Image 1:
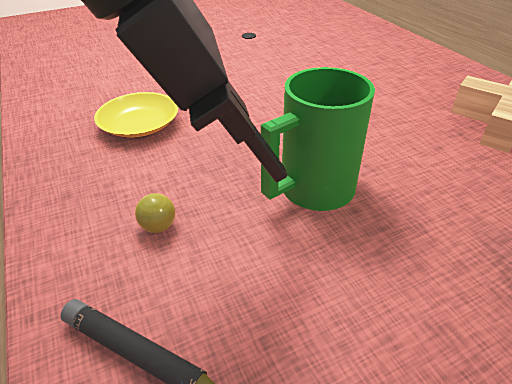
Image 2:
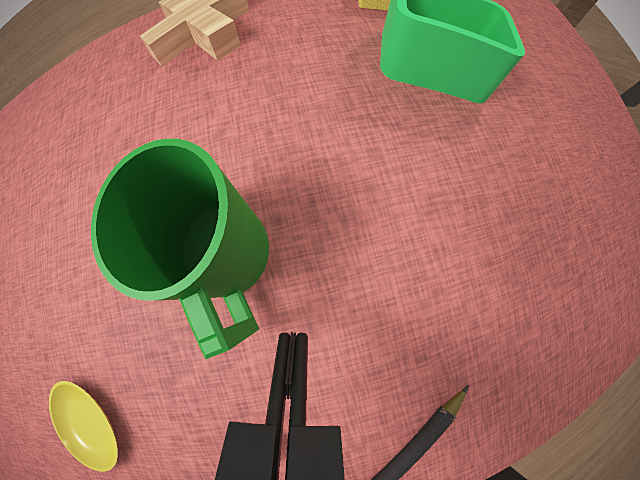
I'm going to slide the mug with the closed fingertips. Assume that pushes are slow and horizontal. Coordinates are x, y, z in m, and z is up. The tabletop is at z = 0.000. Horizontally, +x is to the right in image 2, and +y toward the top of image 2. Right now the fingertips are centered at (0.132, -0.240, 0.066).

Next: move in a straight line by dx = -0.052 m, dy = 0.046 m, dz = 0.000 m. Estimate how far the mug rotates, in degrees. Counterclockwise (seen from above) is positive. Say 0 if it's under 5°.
0

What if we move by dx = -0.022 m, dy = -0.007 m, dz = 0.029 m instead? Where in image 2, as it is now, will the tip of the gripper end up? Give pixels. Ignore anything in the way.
(231, 368)

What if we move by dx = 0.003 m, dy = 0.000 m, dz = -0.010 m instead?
(300, 337)

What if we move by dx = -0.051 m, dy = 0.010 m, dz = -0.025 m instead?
(209, 311)

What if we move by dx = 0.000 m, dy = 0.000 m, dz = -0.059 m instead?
(300, 325)

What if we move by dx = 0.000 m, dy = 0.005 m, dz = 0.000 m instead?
(293, 329)

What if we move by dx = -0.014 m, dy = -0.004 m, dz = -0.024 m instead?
(271, 339)

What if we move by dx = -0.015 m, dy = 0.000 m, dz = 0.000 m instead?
(261, 339)
